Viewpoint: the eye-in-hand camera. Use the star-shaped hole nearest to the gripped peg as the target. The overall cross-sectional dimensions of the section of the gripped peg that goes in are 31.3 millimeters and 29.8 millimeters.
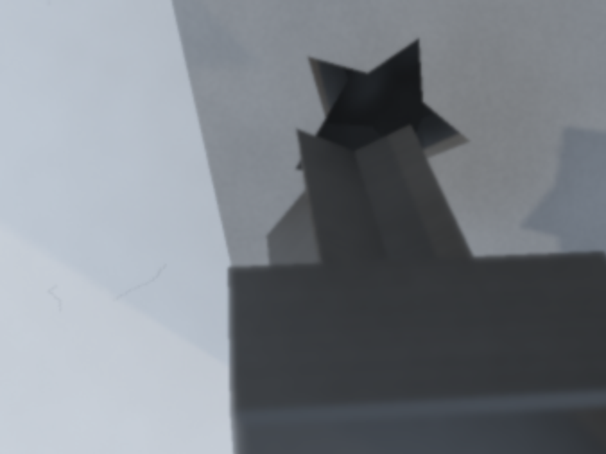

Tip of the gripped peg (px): [355, 203]
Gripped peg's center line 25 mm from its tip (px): [369, 250]
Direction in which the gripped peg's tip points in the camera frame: [-0.15, -0.48, 0.86]
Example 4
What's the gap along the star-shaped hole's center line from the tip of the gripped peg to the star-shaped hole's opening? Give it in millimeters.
Unclear from nearly end-on: about 10 to 38 mm. A side view would settle it.
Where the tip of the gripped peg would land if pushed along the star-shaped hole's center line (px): [363, 179]
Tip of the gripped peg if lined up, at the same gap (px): [370, 146]
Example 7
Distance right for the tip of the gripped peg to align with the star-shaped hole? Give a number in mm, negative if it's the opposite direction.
+2.7
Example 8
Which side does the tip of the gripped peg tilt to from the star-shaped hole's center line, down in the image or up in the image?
Up
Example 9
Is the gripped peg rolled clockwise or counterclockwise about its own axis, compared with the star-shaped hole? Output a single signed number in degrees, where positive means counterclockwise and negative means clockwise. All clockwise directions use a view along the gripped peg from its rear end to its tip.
-9.0
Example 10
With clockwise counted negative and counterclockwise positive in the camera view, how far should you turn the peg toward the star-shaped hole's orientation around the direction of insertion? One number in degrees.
+9.0°
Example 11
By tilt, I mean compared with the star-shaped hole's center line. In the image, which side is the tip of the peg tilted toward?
Left
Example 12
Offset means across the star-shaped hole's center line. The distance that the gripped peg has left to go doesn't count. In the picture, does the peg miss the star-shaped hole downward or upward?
It misses downward in the picture.
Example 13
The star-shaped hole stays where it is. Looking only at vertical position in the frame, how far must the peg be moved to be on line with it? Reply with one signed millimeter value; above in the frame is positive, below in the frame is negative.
+9.7 mm
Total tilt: 10.2°
